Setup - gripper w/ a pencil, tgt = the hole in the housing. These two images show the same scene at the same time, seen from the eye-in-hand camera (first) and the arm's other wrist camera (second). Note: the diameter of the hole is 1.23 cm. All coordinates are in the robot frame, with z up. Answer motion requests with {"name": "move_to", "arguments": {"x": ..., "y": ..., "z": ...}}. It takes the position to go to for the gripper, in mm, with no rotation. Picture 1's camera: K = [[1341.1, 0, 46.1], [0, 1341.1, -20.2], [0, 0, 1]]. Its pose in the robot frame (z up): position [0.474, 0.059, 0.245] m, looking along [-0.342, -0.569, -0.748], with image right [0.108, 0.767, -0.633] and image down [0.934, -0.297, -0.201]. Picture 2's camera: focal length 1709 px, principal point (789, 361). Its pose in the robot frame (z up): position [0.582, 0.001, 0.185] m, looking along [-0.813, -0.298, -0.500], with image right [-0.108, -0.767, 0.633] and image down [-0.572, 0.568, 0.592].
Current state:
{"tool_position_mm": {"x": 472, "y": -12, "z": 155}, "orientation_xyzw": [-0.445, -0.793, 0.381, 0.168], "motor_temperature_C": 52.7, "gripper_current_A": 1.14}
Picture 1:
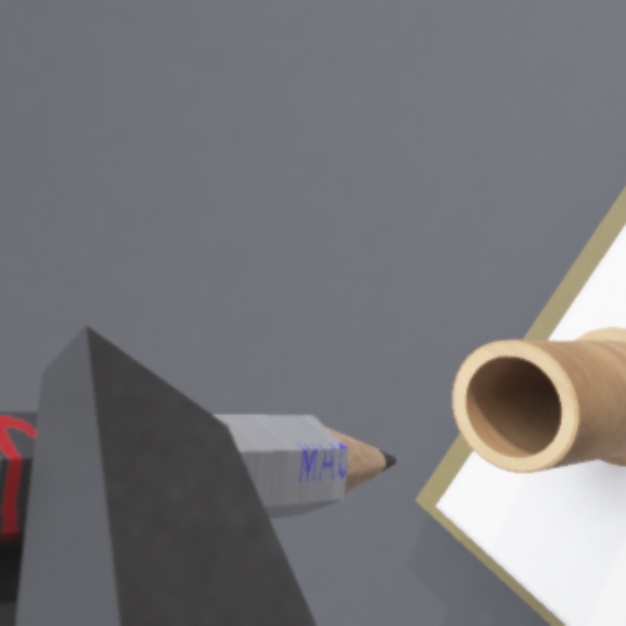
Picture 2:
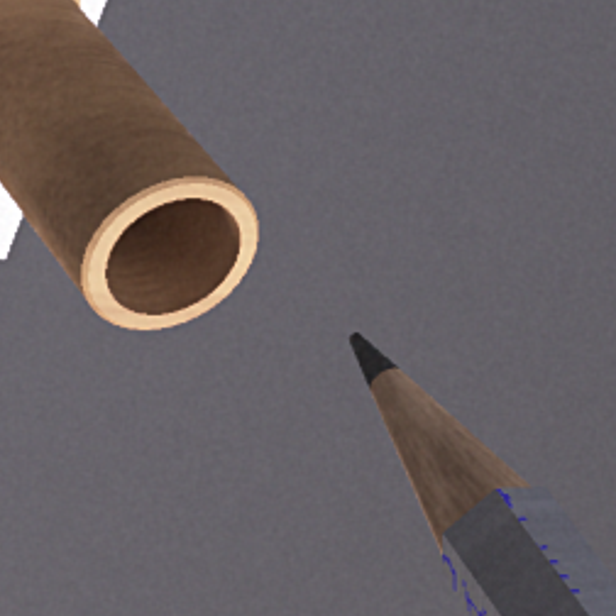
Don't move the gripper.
{"name": "move_to", "arguments": {"x": 472, "y": -12, "z": 155}}
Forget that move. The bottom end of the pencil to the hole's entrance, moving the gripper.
{"name": "move_to", "arguments": {"x": 468, "y": -5, "z": 132}}
